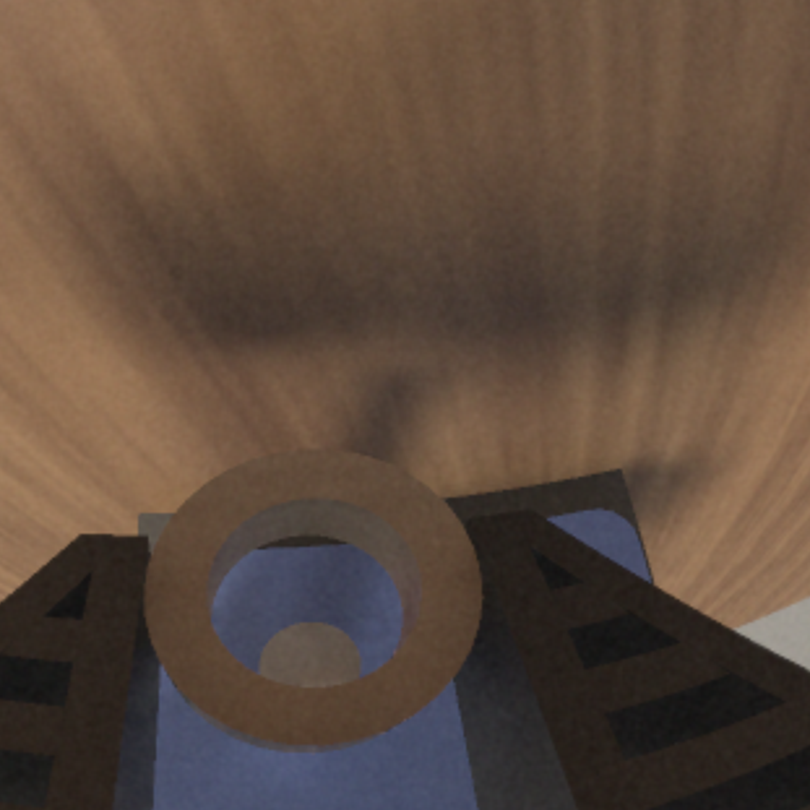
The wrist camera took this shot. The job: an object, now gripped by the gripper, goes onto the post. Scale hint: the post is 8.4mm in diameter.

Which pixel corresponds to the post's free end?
(310, 665)
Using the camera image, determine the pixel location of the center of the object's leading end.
(307, 617)
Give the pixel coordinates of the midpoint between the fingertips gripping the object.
(307, 587)
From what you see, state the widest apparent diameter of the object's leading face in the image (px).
300 px
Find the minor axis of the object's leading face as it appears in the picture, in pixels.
261 px
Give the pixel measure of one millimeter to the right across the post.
12.1
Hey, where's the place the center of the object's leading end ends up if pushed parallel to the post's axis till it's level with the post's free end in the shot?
(299, 645)
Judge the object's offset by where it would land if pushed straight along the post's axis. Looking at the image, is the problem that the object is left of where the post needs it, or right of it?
It's left of it.
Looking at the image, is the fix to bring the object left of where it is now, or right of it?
The fix is to bring it right.
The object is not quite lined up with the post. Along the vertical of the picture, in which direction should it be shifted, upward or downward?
Downward
